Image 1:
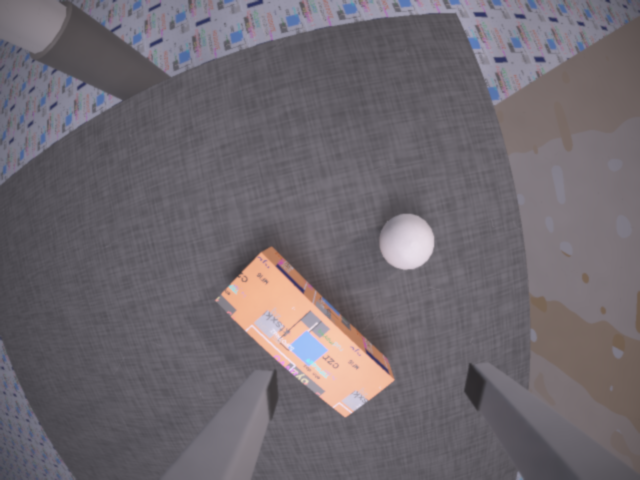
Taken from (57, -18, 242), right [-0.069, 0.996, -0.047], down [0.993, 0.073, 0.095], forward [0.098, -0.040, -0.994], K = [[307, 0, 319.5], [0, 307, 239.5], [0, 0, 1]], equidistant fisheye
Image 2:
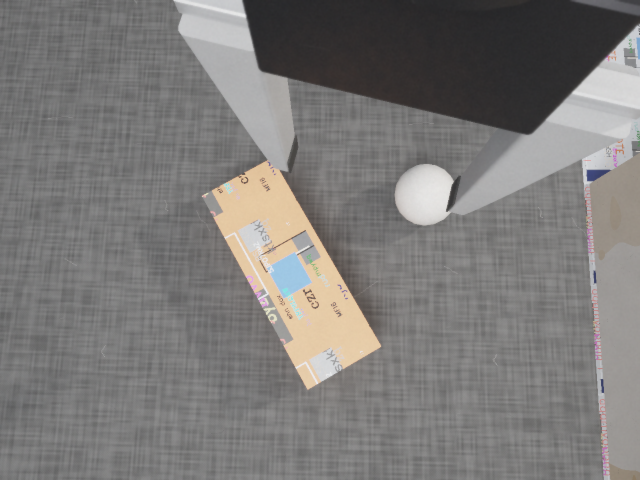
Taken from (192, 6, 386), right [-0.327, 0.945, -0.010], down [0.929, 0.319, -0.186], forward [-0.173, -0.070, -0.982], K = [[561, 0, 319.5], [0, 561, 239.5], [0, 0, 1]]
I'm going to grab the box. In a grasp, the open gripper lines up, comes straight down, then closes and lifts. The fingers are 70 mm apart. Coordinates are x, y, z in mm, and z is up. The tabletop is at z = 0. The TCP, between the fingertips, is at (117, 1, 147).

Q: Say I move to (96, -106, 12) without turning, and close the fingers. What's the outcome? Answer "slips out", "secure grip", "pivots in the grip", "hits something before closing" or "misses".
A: hits something before closing

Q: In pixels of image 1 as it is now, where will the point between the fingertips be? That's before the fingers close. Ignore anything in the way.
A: (220, 252)
